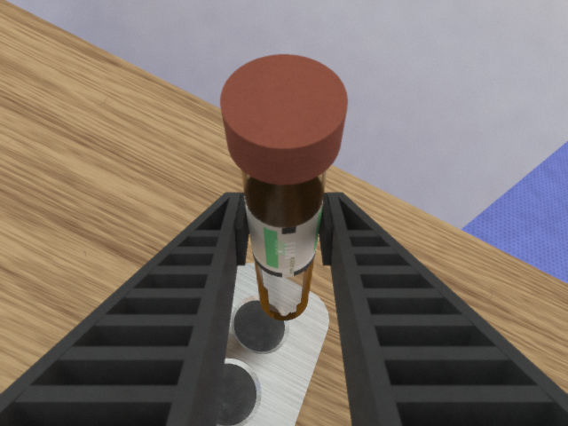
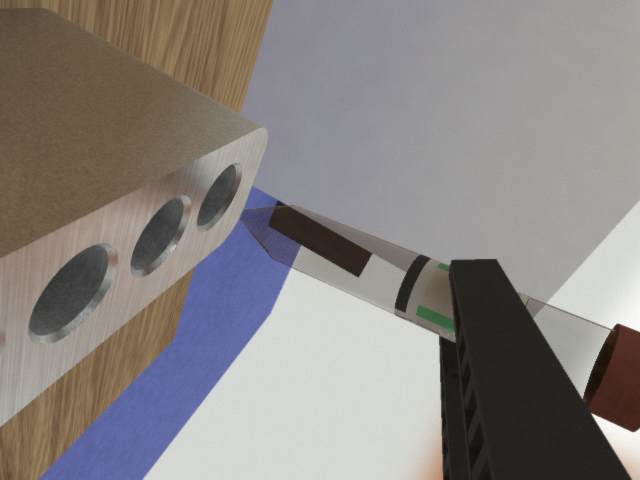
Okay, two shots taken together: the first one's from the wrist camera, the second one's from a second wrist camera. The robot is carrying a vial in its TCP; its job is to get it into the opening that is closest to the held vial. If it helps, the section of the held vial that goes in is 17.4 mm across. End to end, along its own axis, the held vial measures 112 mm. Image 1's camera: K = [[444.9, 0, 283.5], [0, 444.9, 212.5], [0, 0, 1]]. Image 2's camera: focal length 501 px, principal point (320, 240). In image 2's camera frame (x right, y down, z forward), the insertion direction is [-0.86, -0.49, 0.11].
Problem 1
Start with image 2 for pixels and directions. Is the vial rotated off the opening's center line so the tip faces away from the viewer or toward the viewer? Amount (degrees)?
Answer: 18° away

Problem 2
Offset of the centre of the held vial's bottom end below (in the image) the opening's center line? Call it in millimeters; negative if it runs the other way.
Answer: +1

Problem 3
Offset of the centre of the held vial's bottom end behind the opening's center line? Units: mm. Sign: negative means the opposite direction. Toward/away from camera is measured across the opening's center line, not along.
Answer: +8

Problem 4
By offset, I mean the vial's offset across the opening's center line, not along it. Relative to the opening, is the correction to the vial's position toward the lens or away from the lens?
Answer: Toward the lens

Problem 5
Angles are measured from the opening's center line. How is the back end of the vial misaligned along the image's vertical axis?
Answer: Tilted up

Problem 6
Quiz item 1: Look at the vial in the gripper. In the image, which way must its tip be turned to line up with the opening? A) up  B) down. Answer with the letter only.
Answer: A

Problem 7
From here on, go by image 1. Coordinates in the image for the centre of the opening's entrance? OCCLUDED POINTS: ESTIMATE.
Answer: (260, 323)

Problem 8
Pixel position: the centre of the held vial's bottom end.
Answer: (284, 310)

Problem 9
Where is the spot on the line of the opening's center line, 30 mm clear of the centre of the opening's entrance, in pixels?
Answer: (285, 291)

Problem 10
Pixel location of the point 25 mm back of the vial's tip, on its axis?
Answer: (284, 287)

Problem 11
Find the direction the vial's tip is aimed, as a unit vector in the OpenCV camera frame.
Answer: [0.00, 0.50, 0.87]

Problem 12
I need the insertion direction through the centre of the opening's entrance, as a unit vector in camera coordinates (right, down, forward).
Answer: [-0.32, 0.55, 0.77]

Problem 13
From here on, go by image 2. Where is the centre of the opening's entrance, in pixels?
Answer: (220, 197)

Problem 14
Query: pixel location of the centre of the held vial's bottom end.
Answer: (244, 215)

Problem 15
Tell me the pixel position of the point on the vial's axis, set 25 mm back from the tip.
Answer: (312, 244)

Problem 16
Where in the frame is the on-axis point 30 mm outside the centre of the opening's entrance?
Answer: (308, 248)

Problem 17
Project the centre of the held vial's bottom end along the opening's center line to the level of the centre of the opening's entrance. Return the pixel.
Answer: (226, 204)

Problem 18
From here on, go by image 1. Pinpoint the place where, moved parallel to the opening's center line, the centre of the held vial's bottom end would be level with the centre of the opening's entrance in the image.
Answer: (278, 316)

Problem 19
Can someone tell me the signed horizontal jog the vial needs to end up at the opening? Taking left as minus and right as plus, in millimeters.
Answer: -7 mm
